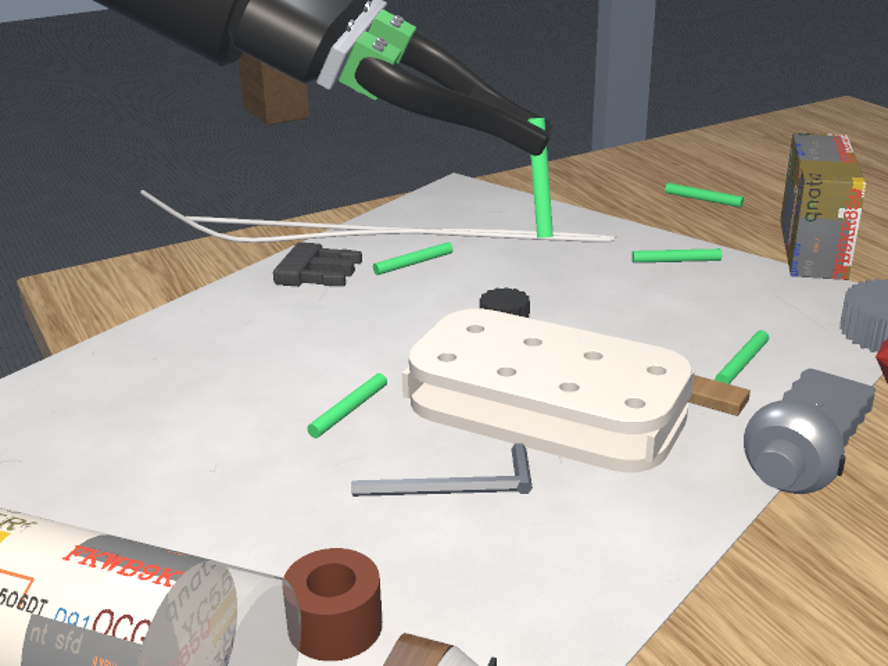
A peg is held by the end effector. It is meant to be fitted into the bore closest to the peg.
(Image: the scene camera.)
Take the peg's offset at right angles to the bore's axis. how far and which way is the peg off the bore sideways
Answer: 4.1 mm right
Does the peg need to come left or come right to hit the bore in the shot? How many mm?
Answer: Left, 4.1 mm
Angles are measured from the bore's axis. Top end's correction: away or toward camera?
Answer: toward
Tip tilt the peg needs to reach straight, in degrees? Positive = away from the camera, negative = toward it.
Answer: +19°
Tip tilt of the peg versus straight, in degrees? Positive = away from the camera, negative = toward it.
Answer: -19°
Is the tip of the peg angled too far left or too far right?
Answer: Too far right
